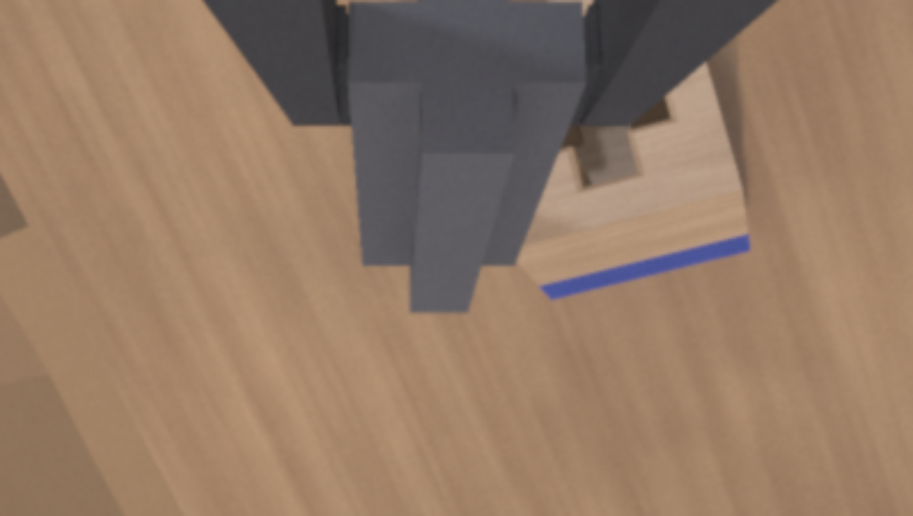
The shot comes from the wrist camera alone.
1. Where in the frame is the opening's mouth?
(592, 111)

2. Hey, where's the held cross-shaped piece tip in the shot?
(438, 238)

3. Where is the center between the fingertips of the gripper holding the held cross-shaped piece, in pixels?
(459, 97)

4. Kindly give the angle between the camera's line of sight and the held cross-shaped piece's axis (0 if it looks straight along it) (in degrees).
15

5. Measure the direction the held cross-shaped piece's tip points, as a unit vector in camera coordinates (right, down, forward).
[0.00, 0.29, 0.96]

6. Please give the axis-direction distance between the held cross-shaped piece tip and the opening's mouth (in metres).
0.0124

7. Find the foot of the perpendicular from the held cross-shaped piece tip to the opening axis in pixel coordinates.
(581, 86)

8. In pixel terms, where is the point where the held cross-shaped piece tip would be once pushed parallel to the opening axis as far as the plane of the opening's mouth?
(456, 255)

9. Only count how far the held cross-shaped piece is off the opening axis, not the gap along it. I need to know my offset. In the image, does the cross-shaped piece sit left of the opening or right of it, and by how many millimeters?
Left of it, 23.5 mm

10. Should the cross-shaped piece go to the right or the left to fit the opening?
It should go to the right.

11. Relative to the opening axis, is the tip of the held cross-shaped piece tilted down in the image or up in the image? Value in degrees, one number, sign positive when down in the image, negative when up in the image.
1

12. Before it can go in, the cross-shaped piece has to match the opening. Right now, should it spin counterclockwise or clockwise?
counterclockwise

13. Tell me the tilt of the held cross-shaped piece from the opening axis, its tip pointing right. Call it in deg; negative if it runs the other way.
-16

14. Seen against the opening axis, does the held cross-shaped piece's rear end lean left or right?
Right

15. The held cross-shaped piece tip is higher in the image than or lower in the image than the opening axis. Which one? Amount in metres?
0.0230 m lower

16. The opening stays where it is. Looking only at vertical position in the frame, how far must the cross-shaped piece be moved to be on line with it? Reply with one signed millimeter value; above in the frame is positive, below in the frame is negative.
+23.0 mm
